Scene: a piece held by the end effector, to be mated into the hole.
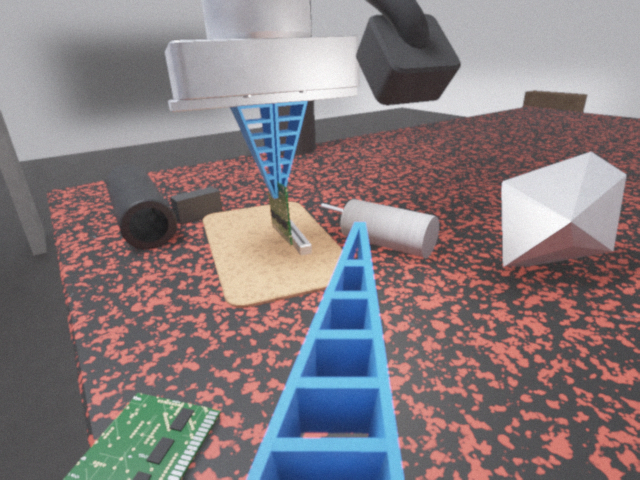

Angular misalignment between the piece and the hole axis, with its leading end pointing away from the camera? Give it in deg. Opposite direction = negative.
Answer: -5

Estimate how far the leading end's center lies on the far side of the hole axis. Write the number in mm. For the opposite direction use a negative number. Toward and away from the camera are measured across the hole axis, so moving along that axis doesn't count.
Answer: -10.8

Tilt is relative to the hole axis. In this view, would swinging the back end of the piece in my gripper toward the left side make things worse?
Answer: Yes

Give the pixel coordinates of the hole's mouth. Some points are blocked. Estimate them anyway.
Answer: [294, 231]

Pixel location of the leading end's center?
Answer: [281, 235]

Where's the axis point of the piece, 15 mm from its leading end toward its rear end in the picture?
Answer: [279, 215]

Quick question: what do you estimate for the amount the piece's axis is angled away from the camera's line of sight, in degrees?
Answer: 71

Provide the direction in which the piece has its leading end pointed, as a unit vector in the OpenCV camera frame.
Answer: [0.07, 0.93, 0.35]

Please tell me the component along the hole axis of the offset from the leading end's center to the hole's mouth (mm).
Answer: 2.4

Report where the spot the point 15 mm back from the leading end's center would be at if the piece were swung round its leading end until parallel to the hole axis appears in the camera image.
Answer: [280, 216]

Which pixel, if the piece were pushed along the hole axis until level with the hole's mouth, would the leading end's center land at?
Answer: [282, 238]

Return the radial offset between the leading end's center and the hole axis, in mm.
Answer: 14.4
